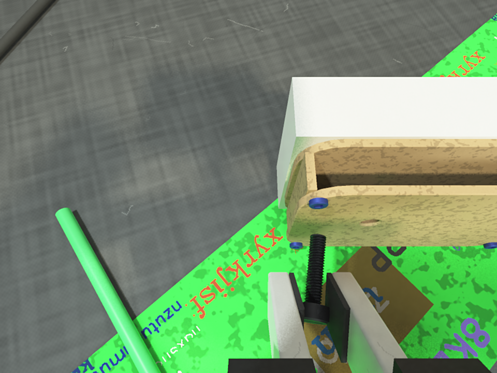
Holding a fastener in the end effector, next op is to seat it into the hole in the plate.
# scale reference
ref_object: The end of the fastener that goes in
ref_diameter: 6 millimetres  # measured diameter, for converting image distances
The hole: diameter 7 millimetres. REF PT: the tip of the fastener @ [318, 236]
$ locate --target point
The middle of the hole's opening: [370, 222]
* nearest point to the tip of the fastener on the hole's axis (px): [373, 240]
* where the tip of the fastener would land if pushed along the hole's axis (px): [316, 218]
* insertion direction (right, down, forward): [0.00, -0.92, 0.40]
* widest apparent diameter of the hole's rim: 19 px
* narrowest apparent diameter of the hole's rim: 5 px
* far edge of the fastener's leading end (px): [319, 239]
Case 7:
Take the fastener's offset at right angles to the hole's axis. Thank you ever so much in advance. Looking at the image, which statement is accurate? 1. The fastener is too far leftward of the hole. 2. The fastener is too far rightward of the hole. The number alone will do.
1
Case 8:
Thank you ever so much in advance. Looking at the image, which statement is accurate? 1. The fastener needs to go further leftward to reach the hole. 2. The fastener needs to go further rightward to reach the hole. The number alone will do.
2
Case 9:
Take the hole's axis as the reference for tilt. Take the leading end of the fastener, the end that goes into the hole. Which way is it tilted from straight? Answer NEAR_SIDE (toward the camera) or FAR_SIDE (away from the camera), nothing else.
FAR_SIDE
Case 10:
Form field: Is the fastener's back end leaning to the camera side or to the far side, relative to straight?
The back end leans 4.6° to the camera side.
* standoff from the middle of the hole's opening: 6.9 mm
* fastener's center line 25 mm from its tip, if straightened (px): [324, 309]
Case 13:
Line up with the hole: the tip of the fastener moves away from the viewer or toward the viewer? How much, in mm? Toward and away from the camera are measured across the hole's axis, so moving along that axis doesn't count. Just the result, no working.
away, 11.5 mm
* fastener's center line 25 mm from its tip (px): [312, 307]
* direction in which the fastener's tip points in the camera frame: [0.17, -0.89, 0.43]
